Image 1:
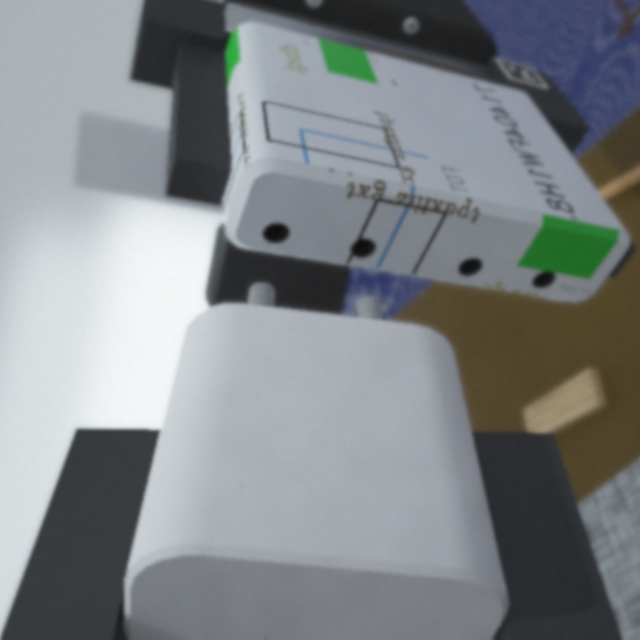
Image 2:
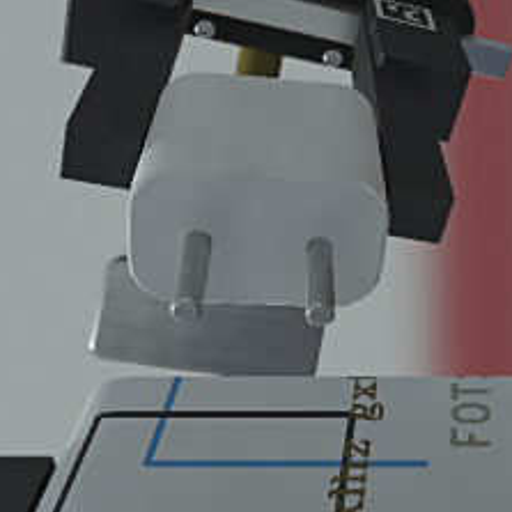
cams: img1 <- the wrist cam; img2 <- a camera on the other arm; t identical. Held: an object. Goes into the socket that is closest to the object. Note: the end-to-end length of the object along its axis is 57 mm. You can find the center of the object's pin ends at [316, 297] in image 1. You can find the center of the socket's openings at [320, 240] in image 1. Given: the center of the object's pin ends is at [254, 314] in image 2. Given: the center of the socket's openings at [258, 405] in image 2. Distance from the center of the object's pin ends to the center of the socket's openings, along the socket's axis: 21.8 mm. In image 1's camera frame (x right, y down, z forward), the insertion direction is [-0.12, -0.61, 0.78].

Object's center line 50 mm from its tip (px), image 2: [266, 152]
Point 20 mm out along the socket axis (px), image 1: [334, 311]
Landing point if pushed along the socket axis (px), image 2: [219, 431]
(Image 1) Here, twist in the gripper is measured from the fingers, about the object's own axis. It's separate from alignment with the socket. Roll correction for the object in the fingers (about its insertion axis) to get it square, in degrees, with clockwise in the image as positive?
-8°
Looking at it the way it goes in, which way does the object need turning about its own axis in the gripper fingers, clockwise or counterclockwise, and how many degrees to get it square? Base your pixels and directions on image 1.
8° counterclockwise
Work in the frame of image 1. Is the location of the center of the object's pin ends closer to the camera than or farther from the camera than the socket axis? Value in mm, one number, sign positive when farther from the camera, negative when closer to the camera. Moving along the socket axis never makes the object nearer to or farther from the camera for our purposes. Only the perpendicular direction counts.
-6.4
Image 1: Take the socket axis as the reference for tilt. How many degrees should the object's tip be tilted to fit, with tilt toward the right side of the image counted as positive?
-7°
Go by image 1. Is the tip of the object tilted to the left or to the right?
The tip is tilted to the right.
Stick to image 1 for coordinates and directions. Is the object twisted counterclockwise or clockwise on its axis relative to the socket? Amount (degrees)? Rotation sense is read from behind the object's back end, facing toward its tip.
Counterclockwise, 10 deg
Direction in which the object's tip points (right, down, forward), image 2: [0.15, 0.50, -0.85]
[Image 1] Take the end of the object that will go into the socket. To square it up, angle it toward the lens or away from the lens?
Toward the lens
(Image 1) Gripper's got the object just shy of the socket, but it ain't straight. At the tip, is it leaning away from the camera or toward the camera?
Away
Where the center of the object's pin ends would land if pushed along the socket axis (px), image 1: [302, 219]
